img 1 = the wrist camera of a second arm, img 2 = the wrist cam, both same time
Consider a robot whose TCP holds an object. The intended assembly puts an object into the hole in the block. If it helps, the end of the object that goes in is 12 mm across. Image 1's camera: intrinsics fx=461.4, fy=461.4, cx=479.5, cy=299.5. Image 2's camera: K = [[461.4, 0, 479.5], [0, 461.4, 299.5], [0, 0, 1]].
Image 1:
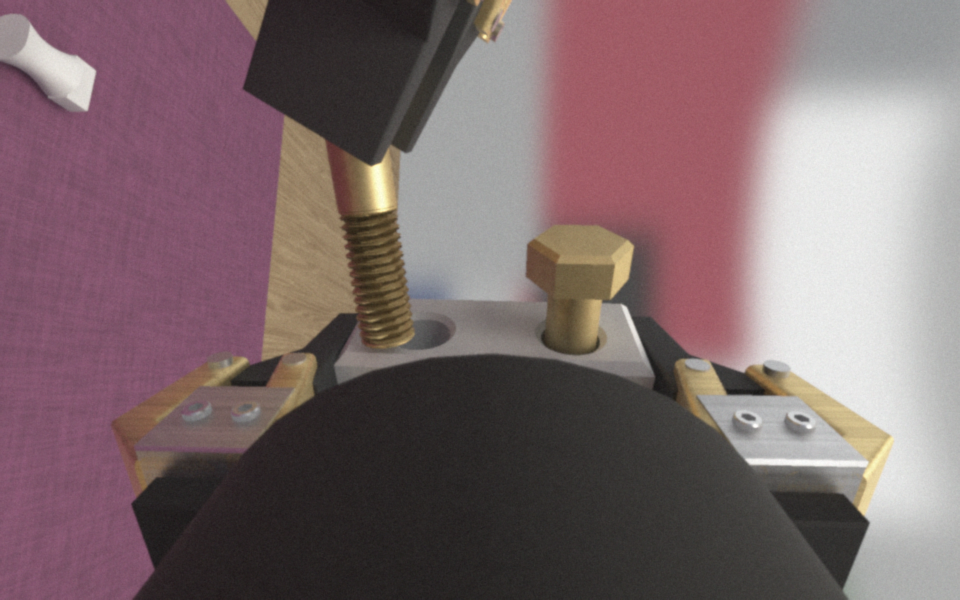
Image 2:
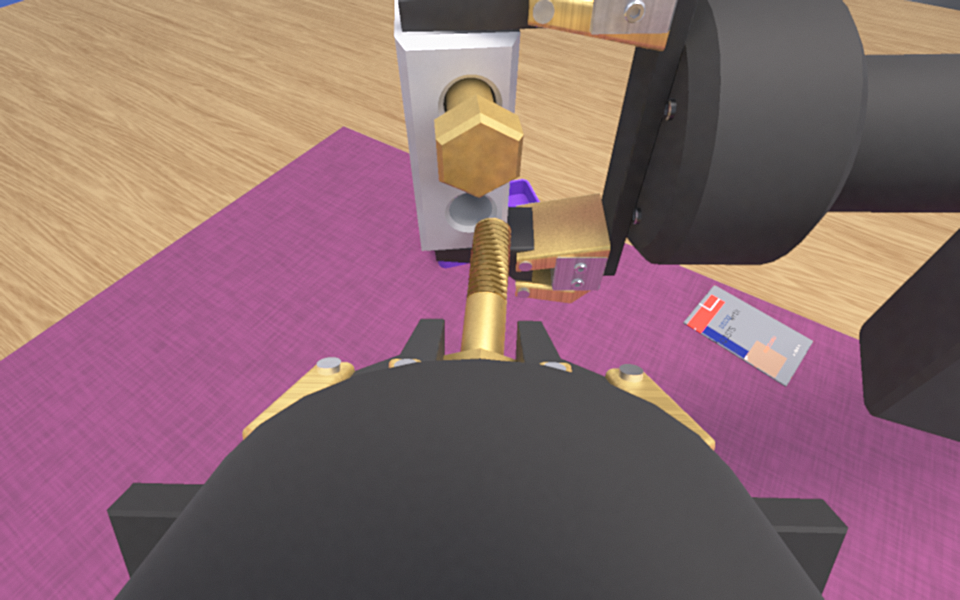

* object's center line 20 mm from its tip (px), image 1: (374, 249)
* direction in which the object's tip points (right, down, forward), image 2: [0.08, -0.83, 0.55]

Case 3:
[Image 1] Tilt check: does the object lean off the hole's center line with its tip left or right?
right

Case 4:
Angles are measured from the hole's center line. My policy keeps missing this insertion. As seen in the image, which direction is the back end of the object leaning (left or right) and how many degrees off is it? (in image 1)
Left, 2 degrees

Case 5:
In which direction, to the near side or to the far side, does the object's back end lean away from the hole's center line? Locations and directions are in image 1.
far side

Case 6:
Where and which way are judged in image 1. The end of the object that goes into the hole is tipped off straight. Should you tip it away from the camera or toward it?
away
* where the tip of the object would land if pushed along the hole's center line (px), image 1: (389, 345)
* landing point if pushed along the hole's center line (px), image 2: (491, 225)
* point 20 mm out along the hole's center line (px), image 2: (478, 259)
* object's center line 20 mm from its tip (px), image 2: (488, 280)
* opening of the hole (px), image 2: (471, 212)

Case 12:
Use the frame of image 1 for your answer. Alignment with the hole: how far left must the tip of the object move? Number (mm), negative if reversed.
-8

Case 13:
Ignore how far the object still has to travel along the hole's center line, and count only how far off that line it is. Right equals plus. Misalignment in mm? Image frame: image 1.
-8 mm
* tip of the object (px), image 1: (388, 338)
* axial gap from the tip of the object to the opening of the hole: 2 mm
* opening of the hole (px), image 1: (421, 329)
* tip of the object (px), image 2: (492, 229)
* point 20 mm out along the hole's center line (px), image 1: (414, 250)

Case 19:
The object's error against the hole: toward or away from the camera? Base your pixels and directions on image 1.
Toward
